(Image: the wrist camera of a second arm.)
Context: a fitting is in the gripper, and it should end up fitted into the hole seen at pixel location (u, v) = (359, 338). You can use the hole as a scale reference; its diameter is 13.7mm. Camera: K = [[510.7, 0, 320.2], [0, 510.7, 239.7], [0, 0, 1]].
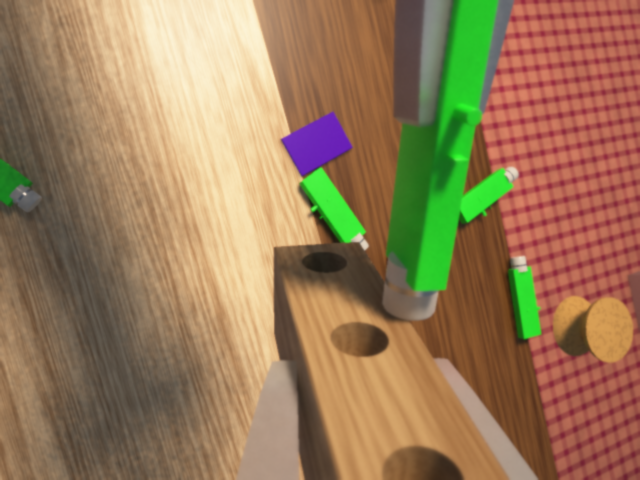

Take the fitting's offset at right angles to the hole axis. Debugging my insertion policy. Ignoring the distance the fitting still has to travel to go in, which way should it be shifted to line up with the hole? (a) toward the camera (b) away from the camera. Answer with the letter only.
a
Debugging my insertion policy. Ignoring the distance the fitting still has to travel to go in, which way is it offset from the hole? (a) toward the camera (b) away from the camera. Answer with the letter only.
b
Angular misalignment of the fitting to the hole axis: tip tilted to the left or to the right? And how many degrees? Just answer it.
Left, 1°
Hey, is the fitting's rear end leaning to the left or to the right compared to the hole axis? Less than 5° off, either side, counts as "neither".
neither
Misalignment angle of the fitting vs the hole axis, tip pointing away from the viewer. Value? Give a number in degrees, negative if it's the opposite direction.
-2
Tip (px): [408, 307]
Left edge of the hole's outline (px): [330, 334]
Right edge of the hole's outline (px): [389, 342]
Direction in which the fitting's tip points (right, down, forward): [-0.07, 0.92, 0.39]
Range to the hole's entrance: 12.2 cm
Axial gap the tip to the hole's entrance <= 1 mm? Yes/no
Yes
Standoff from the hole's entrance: 0.5 mm
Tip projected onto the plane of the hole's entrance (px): [408, 308]
